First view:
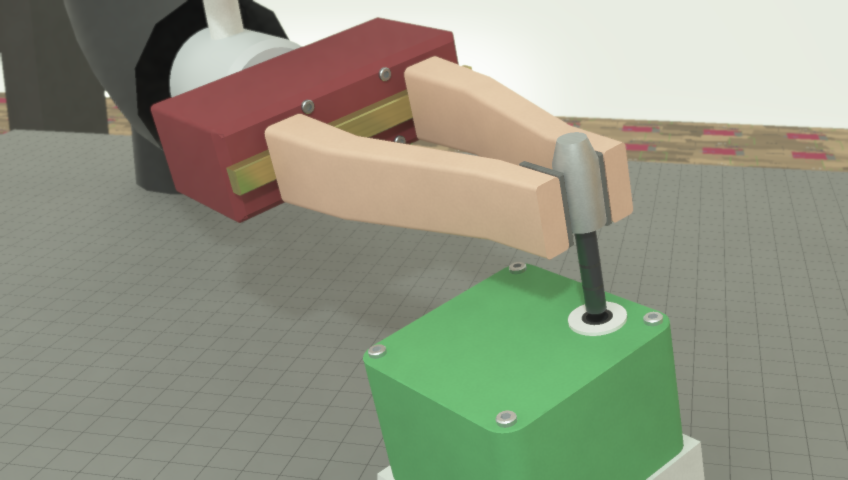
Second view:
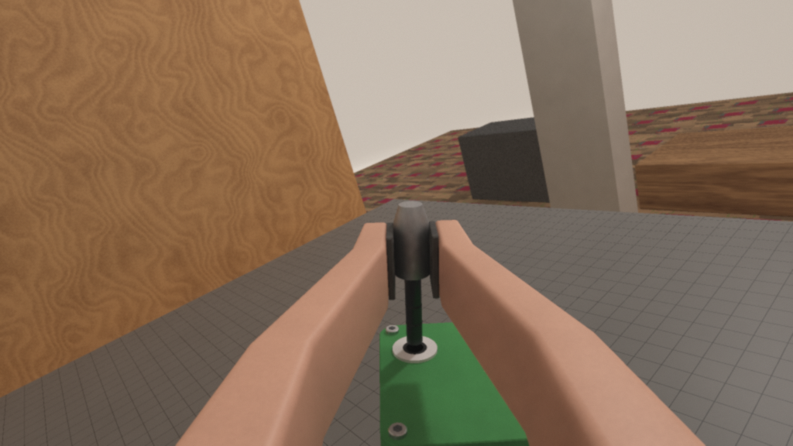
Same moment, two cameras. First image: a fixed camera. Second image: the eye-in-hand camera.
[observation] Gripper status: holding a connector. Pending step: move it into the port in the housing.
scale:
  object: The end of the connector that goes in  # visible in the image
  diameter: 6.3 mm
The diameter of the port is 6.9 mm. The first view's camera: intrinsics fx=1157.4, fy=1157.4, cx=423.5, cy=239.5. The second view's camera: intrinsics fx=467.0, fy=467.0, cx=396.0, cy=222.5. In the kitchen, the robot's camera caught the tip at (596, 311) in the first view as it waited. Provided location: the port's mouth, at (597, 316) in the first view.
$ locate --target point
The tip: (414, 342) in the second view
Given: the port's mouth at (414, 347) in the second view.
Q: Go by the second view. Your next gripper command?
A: It's lined up and straight, so guide it straight in.
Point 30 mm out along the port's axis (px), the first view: (584, 228)
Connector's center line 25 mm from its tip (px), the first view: (586, 238)
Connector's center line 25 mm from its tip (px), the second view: (412, 285)
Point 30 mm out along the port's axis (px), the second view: (412, 277)
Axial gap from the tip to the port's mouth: 2.0 mm
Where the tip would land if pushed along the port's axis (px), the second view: (414, 347)
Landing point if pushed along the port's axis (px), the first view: (597, 316)
